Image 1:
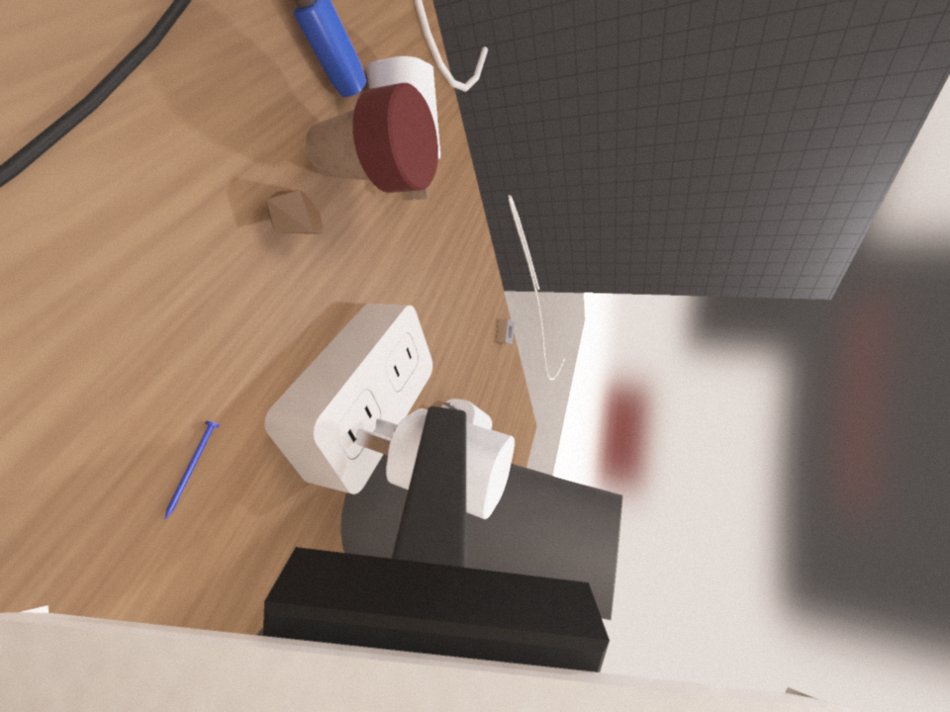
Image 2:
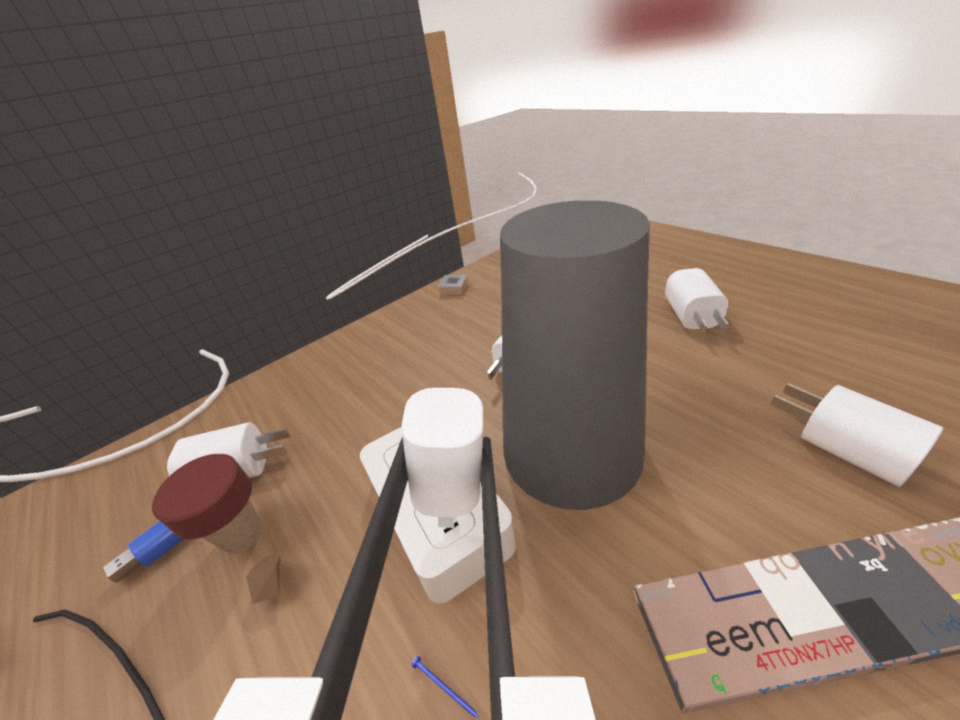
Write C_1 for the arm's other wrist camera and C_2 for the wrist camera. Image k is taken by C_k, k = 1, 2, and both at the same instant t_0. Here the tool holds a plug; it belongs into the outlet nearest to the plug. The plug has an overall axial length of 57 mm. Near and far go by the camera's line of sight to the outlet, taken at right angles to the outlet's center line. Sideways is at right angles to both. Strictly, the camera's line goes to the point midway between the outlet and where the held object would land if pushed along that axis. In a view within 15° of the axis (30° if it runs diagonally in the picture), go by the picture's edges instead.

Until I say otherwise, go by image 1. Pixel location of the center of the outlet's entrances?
(360, 423)
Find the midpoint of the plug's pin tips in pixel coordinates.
(366, 430)
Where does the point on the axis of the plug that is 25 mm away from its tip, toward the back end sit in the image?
(421, 449)
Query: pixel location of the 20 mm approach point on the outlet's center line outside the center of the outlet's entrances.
(402, 431)
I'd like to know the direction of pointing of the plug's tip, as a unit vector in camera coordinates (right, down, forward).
[-0.92, -0.23, 0.31]
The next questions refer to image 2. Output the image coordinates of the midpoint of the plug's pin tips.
(446, 512)
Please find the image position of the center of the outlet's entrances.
(444, 516)
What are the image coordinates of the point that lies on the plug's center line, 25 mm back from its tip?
(445, 474)
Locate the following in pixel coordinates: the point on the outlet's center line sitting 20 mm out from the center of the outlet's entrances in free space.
(434, 488)
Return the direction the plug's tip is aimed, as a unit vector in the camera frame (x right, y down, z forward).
[-0.03, 0.80, 0.60]
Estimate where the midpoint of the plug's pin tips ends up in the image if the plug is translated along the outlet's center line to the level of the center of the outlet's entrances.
(448, 517)
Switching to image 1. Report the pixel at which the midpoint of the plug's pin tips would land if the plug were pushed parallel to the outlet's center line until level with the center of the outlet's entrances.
(359, 429)
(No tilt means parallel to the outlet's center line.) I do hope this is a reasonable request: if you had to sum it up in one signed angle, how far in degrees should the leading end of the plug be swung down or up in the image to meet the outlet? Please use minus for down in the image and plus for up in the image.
-7.6°
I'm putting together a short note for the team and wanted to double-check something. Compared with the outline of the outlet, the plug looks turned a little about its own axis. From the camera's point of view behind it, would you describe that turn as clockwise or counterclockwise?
Clockwise
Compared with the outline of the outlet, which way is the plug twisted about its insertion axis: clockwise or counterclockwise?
It's twisted clockwise.
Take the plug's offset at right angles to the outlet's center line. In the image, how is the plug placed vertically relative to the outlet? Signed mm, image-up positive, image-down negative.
-2.1 mm
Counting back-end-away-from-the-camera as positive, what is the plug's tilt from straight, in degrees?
5.4 degrees
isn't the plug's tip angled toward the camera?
yes
